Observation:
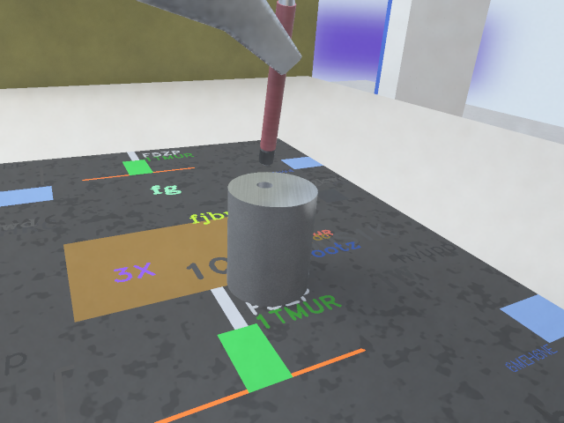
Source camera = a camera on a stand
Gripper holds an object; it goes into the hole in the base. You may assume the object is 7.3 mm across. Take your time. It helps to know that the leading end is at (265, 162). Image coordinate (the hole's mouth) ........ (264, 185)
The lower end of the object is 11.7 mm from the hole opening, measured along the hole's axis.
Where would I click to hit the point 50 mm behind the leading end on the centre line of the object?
(279, 60)

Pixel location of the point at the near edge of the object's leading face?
(265, 165)

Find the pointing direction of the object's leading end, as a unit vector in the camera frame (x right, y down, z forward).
[-0.12, 0.74, 0.66]

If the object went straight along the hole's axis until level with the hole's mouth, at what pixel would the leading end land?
(264, 184)

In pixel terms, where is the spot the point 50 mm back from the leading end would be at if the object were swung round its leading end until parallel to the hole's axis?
(271, 51)

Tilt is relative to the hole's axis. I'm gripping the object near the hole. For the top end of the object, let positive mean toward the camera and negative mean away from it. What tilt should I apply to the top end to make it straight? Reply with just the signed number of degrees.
-16

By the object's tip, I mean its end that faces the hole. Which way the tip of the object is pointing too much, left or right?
It points too much to the left.

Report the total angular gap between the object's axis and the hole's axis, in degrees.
16°
